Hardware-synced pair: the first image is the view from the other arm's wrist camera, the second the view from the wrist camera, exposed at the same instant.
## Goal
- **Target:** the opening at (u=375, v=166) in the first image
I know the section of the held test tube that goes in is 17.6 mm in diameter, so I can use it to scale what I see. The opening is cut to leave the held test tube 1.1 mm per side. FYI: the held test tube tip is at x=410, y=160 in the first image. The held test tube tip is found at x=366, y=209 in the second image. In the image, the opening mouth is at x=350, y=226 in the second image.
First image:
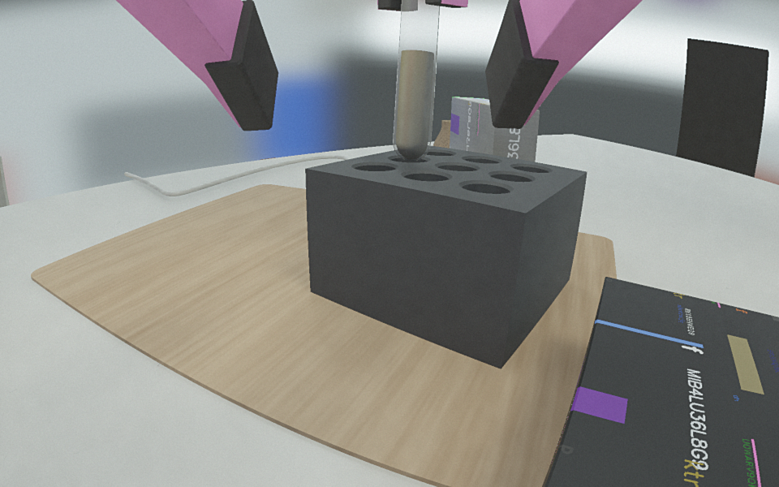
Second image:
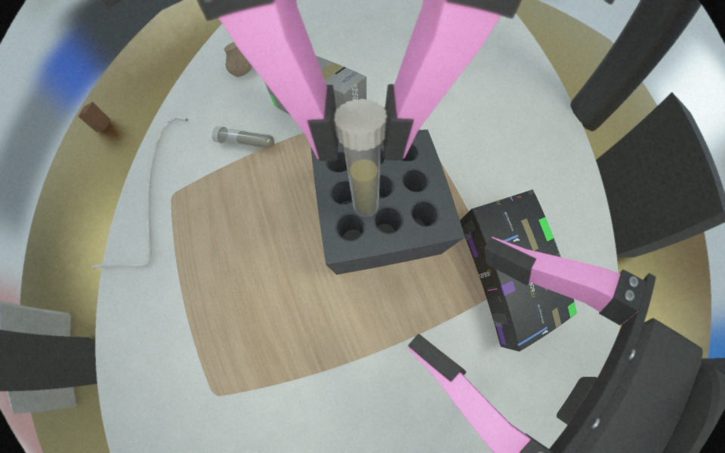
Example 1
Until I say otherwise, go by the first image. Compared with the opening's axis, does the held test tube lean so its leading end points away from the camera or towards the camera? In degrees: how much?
4° towards

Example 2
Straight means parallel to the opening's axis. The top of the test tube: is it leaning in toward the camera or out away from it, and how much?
Out away from the camera, 4 degrees

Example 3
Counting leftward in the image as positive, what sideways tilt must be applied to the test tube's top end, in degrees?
2°

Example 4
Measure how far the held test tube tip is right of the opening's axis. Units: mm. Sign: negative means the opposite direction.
16.4
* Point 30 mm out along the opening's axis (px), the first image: x=376, y=102
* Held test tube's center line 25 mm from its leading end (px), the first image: x=414, y=107
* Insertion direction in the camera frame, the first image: [-0.02, 0.93, 0.36]
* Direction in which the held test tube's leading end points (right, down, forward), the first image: [-0.06, 0.95, 0.29]
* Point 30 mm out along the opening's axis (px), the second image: x=347, y=211
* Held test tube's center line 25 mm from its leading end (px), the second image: x=365, y=193
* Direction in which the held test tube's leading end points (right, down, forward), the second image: [0.04, 0.37, 0.93]
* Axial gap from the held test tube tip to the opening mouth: 3.2 mm
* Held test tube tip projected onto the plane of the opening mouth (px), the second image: x=366, y=211
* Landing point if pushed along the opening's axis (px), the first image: x=410, y=167

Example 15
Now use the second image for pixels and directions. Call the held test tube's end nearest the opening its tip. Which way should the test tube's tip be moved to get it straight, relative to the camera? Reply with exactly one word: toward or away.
away

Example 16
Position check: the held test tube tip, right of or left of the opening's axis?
Right

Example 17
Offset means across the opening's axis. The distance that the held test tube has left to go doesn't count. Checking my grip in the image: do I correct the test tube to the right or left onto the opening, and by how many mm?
Left, 12.7 mm
